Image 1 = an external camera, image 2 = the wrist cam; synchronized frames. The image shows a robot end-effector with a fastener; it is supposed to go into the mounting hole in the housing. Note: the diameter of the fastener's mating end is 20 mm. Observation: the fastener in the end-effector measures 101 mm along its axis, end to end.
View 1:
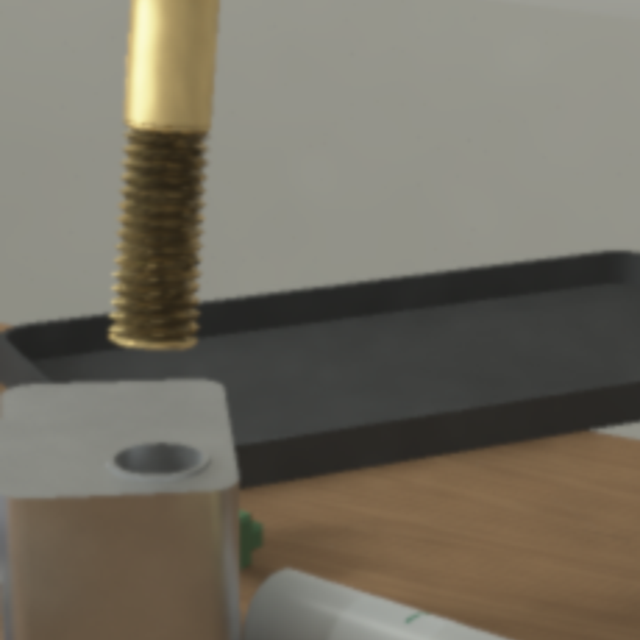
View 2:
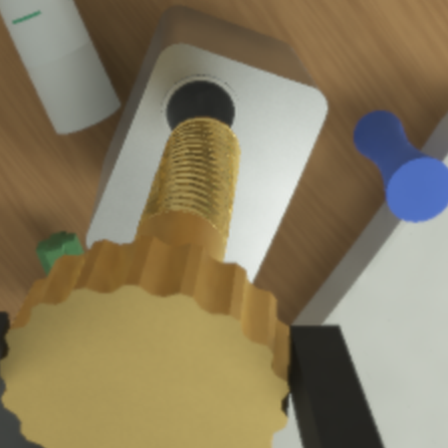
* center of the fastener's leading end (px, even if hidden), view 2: x=203, y=149
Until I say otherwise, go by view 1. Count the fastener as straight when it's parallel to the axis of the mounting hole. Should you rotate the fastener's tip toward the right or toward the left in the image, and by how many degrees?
Toward the right, 5°
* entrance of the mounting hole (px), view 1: x=158, y=458
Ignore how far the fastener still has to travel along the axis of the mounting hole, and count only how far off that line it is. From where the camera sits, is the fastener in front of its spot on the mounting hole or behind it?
behind
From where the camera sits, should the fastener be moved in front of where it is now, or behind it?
in front
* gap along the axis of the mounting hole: 28 mm
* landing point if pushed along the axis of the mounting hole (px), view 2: x=200, y=118
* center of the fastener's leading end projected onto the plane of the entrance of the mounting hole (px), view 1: x=155, y=456
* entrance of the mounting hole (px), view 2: x=200, y=112
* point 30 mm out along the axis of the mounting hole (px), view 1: x=156, y=337
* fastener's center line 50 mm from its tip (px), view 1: x=167, y=126
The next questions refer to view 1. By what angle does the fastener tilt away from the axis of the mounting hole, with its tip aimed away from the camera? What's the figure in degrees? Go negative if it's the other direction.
-9
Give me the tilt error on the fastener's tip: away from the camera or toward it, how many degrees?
Toward the camera, 9°
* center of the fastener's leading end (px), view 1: x=153, y=342
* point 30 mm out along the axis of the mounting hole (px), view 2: x=204, y=144
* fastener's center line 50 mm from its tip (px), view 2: x=179, y=246
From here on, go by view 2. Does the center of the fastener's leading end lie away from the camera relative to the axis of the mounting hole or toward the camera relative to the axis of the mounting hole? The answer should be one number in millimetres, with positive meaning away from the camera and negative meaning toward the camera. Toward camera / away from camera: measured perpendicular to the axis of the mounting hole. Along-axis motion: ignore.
2
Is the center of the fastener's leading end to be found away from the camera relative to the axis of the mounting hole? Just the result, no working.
yes
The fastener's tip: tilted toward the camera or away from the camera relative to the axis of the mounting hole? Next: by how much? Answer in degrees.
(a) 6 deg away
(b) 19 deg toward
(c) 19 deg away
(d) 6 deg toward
d
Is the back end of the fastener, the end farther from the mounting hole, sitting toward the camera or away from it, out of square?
Away from it
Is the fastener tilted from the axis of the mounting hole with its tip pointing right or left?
right
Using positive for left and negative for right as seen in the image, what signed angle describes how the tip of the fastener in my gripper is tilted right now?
-8°
